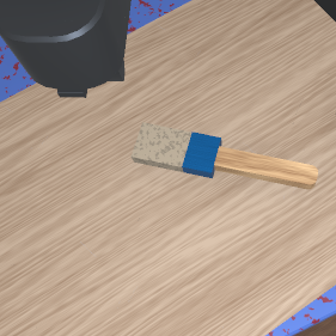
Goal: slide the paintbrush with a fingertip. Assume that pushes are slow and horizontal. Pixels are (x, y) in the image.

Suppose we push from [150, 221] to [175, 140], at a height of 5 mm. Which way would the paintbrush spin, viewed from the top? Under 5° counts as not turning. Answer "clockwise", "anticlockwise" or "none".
clockwise
